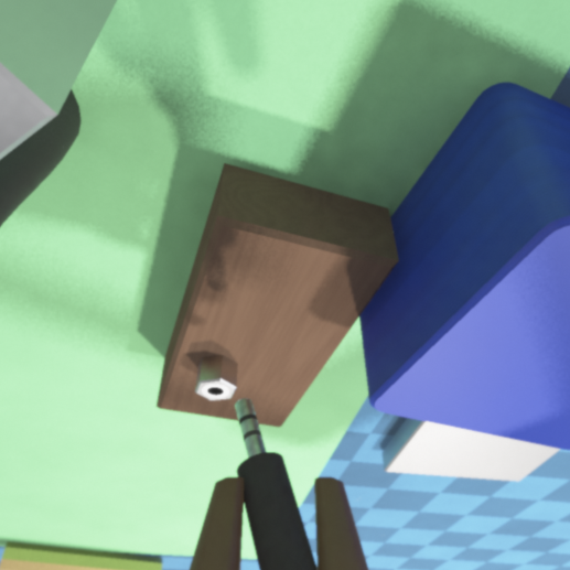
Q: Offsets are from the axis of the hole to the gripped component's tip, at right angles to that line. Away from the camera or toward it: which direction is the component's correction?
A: Away from the camera.
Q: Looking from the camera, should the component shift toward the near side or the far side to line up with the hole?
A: Far side
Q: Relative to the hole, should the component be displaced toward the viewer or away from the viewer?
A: Away from the viewer
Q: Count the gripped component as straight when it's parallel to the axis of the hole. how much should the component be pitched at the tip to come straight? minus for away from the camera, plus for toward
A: +6.2°
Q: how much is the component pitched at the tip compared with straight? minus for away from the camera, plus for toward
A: -6.2°
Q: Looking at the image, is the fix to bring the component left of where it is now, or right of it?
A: The fix is to bring it left.
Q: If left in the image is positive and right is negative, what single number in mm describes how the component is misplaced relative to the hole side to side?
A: -5.9 mm
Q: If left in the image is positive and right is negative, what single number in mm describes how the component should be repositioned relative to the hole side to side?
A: +5.9 mm
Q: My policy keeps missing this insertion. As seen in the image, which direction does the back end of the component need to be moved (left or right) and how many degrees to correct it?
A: Left, 15.2 degrees
